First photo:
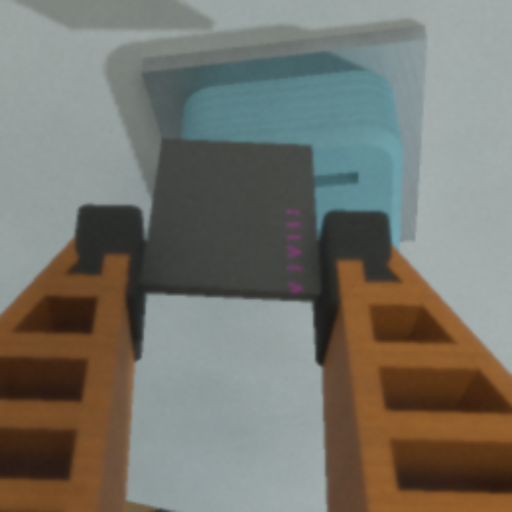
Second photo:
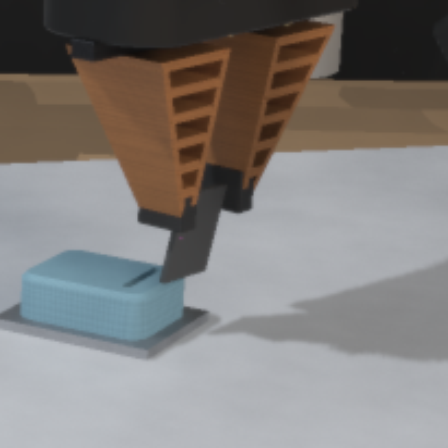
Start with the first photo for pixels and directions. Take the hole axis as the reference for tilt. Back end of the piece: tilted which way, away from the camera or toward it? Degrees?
Toward the camera, 10.9°
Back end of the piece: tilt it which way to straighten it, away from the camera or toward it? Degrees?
Away from the camera, 10.9°
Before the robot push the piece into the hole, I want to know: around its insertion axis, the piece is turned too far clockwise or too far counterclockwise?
Too far clockwise
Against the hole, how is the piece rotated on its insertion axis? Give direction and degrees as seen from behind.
Clockwise 10.2°
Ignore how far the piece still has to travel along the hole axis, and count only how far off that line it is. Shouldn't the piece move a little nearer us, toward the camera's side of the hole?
No
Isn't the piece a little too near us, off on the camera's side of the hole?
Yes
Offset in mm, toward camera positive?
11.0 mm
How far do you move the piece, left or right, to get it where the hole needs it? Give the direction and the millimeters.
7.7 mm right
